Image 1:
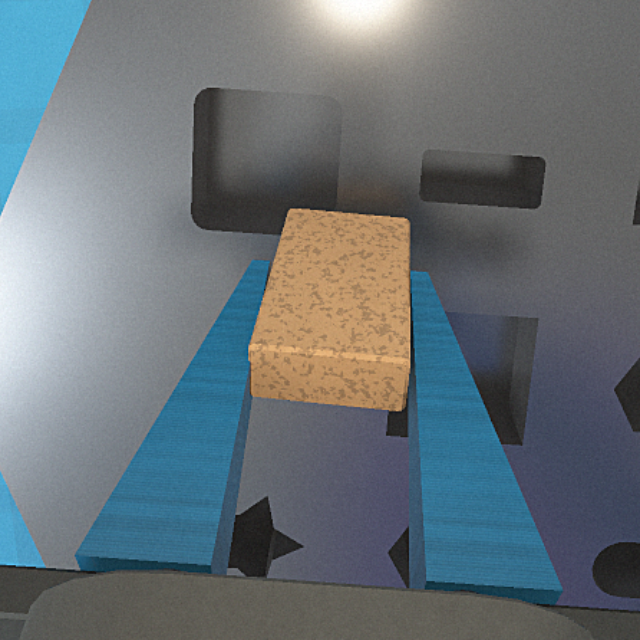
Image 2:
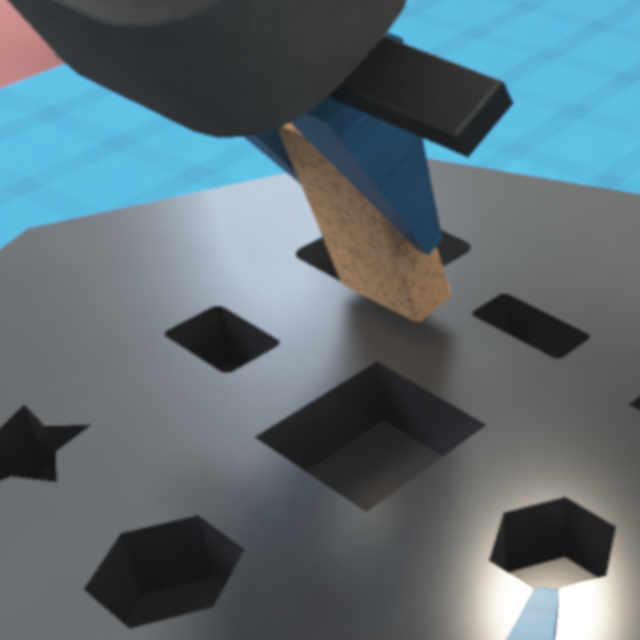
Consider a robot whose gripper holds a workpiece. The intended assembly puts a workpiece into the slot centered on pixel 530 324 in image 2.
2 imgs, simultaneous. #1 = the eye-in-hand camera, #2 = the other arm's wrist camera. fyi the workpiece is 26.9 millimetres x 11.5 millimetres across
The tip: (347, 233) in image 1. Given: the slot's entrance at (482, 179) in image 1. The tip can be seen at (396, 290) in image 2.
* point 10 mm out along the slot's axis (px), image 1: (489, 192)
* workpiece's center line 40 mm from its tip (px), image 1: (330, 357)
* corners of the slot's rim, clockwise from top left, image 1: (423, 148), (546, 157), (540, 209), (418, 201)
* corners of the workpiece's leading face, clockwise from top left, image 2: (344, 285), (374, 259), (450, 295), (420, 322)
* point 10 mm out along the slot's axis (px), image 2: (529, 289)
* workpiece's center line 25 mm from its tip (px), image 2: (365, 206)
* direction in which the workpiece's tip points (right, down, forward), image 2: [0.13, 0.68, 0.72]
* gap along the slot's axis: 3.6 mm
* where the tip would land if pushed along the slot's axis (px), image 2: (398, 303)
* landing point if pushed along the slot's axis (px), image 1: (347, 228)
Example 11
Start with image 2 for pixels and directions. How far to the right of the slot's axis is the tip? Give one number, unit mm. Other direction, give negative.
-30.3
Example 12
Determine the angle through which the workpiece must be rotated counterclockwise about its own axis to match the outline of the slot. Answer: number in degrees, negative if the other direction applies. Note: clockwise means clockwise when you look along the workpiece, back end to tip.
0
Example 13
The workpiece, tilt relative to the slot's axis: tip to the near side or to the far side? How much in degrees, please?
far side, 7 degrees
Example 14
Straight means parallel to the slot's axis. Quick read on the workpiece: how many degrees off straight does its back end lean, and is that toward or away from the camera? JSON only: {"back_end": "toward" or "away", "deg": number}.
{"back_end": "toward", "deg": 7}
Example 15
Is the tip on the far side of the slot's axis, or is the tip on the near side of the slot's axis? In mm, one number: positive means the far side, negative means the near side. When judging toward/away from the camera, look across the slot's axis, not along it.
+11.5
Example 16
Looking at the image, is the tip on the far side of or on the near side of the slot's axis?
far side
